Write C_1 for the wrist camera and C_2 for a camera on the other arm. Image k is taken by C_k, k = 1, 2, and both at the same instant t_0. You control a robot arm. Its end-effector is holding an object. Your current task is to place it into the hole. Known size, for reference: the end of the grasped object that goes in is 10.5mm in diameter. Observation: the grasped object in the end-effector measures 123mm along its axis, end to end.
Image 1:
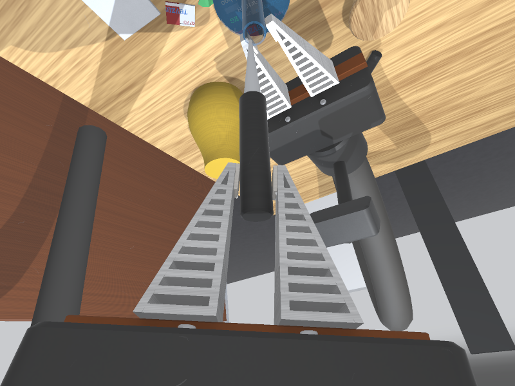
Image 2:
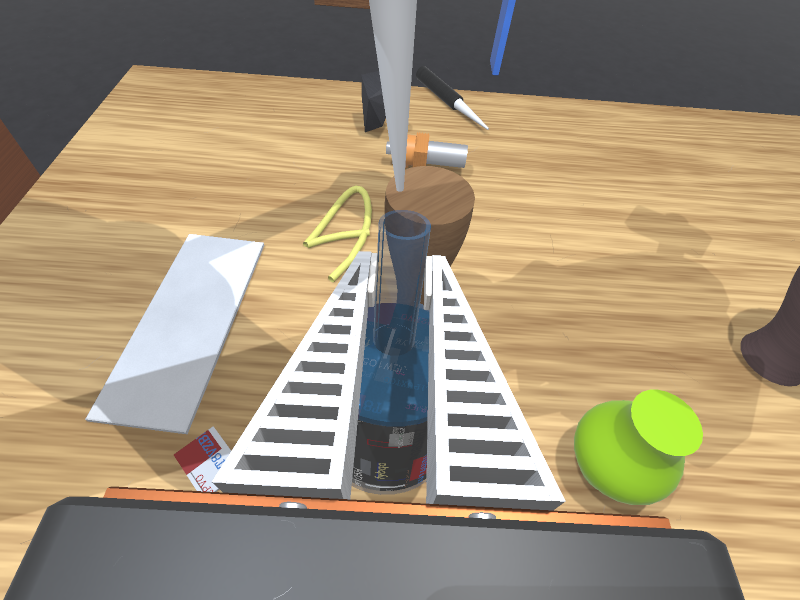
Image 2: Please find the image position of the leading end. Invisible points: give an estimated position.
(400, 189)

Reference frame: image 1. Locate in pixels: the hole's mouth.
(254, 33)

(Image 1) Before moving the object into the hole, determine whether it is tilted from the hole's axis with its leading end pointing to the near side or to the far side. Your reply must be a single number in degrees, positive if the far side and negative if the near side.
-10

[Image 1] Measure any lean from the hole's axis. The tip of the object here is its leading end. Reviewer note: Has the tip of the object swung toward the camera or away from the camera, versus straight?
The tip has swung 10° toward the camera.

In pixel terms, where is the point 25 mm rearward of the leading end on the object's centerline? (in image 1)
(251, 67)

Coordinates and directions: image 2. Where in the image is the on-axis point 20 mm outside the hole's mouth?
(410, 162)

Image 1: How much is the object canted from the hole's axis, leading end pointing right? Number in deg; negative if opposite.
1

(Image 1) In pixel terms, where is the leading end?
(250, 40)

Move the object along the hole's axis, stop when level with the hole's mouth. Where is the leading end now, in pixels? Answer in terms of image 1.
(249, 33)

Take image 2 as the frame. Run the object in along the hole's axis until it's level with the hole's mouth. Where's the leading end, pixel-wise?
(397, 220)

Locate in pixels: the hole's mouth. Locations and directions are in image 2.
(404, 224)

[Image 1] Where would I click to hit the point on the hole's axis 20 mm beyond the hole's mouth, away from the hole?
(255, 48)

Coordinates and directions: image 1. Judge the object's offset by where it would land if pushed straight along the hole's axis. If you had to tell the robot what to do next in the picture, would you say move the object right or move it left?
I'd say move it right.

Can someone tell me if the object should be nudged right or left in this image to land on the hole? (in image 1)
It should be nudged right.

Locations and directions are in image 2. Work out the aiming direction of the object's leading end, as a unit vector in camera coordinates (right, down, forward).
[0.03, 0.62, 0.78]

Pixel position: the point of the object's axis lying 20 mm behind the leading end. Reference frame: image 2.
(397, 124)
